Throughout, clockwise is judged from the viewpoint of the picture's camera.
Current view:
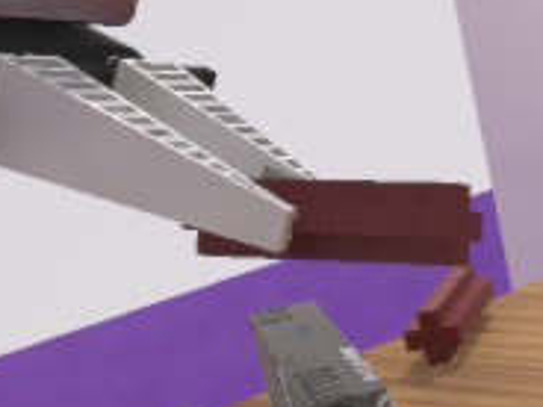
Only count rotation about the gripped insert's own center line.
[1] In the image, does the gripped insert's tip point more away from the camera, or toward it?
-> toward
